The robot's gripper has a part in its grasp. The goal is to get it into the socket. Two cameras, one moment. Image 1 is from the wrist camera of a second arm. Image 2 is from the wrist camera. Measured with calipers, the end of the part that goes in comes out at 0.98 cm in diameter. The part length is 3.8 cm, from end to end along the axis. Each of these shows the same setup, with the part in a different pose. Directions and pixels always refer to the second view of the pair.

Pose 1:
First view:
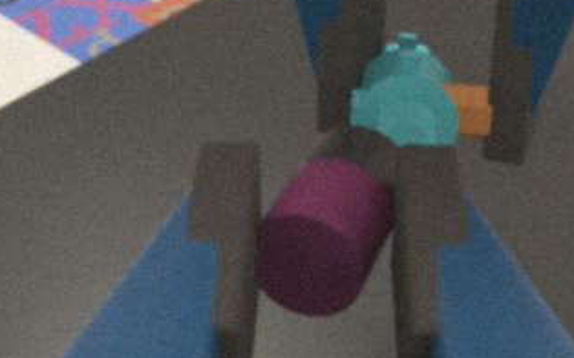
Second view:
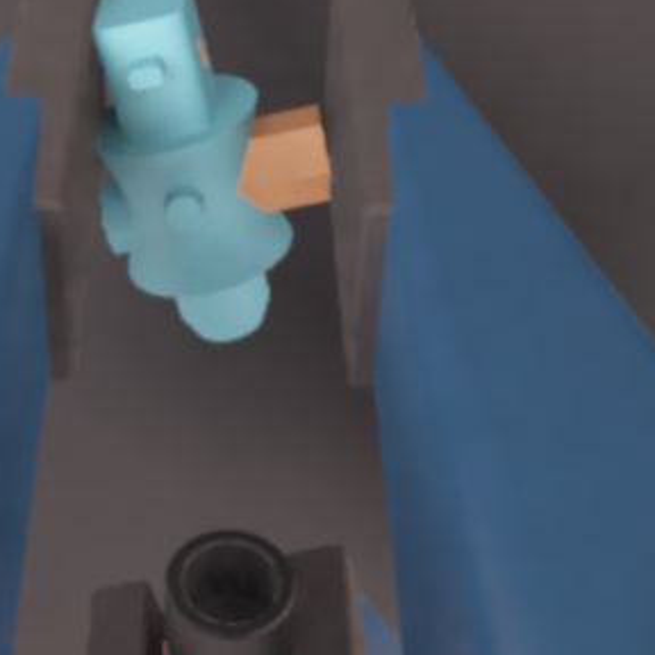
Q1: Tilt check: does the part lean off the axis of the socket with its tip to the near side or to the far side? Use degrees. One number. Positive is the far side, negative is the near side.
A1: -9
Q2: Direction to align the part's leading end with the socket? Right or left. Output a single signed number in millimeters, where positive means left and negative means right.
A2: -0.7
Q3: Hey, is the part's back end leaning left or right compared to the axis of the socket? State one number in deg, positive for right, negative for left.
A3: -15
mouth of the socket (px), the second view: (230, 580)

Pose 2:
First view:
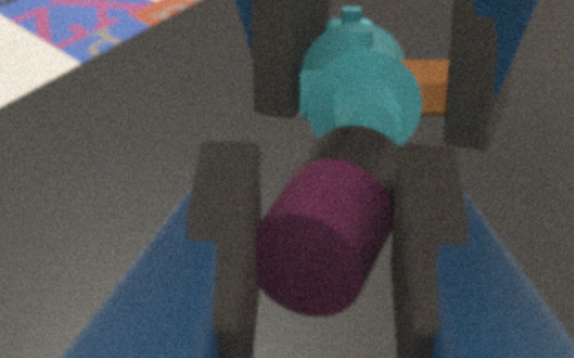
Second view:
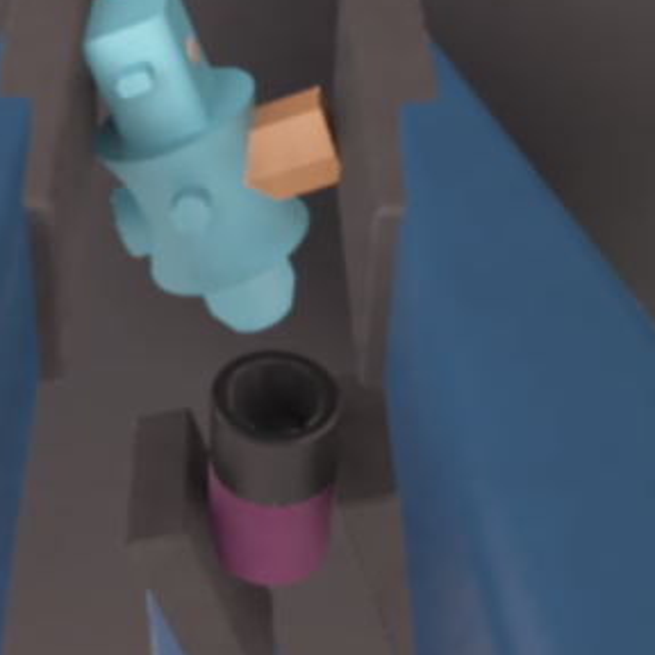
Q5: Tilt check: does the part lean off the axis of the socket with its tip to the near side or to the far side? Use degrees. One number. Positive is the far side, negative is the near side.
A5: -7
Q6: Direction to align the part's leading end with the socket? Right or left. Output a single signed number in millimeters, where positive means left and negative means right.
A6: -2.2
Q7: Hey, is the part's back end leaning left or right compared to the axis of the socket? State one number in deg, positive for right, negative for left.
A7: -23
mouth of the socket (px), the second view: (275, 394)

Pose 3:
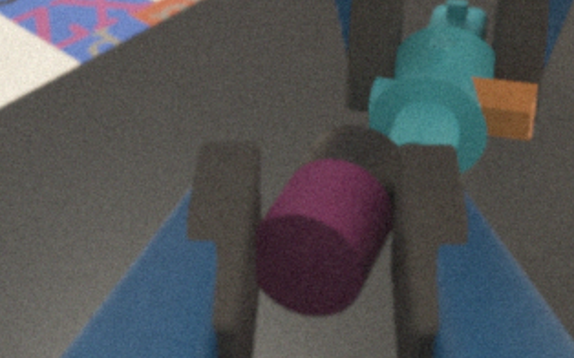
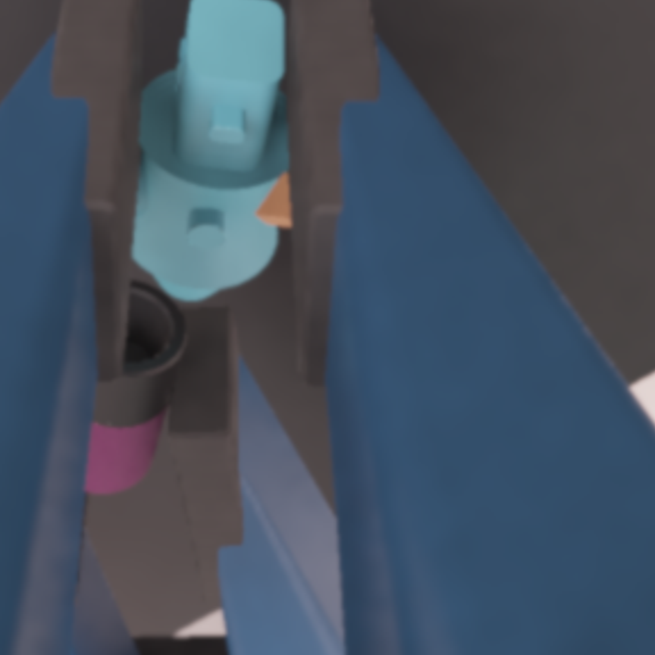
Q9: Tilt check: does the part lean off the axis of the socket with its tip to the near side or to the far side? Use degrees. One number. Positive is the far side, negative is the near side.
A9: 5
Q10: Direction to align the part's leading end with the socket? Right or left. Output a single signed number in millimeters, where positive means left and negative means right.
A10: 5.5
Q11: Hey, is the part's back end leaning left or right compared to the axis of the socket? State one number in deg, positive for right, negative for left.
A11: -3
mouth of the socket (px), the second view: (126, 323)
